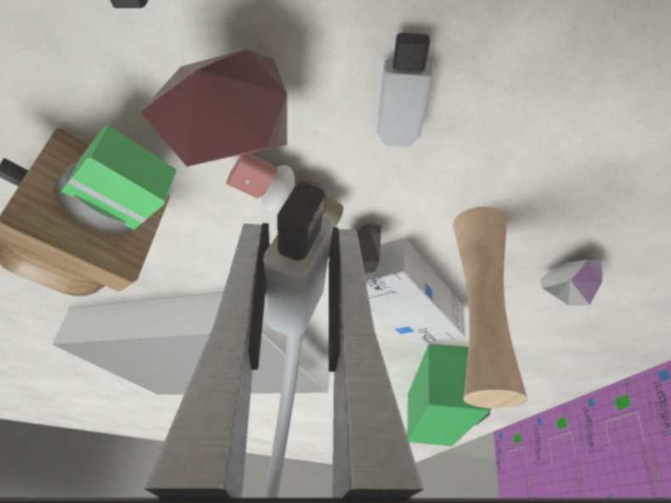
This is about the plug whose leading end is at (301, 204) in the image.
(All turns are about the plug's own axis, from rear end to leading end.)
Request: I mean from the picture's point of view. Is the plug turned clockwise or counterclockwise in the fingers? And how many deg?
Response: clockwise, 21°
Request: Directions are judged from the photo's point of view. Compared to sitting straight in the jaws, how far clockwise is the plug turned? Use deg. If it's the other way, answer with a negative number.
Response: +21
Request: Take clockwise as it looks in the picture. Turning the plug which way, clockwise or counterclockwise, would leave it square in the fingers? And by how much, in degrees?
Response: counterclockwise, 21°
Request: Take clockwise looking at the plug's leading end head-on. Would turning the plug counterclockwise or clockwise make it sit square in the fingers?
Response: counterclockwise
